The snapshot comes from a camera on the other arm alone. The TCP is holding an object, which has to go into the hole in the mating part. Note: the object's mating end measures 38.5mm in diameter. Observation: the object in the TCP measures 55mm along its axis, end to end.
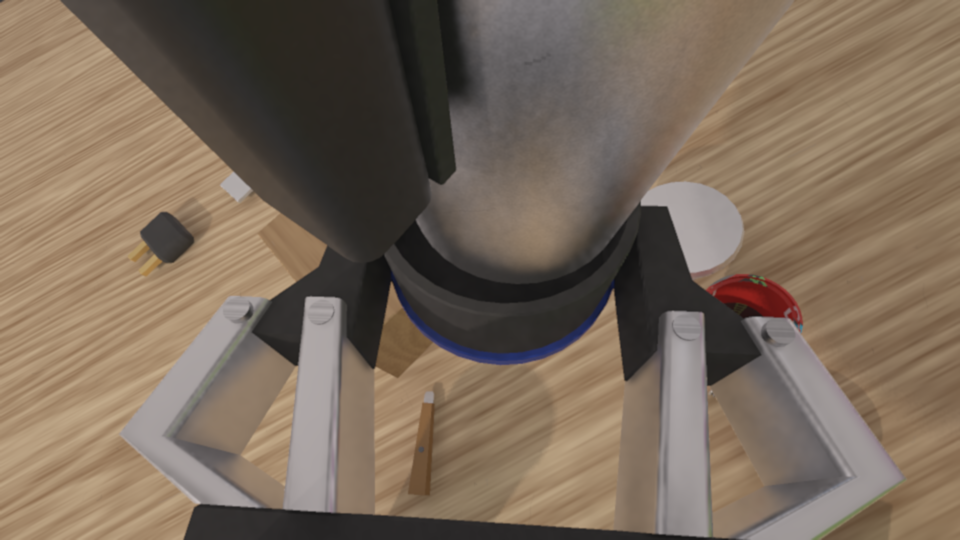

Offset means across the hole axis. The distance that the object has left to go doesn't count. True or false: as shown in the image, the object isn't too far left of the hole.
True
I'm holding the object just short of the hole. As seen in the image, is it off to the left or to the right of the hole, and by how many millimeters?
To the right, 2 mm
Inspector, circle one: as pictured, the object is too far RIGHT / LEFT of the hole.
Right
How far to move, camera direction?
1 mm away from the camera.
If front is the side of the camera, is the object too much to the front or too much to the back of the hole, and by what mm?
Too much to the front, 1 mm.
